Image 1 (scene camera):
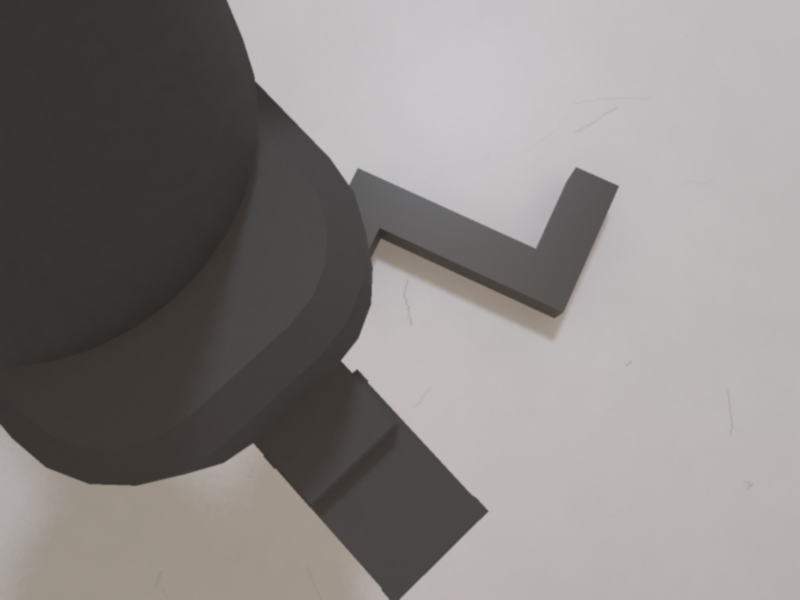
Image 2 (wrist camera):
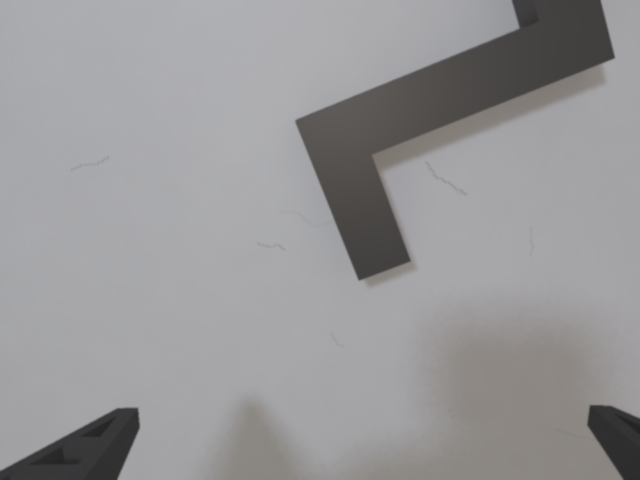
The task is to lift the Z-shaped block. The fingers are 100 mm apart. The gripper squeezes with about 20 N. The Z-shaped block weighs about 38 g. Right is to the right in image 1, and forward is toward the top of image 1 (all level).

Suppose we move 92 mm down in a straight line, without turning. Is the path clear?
No.
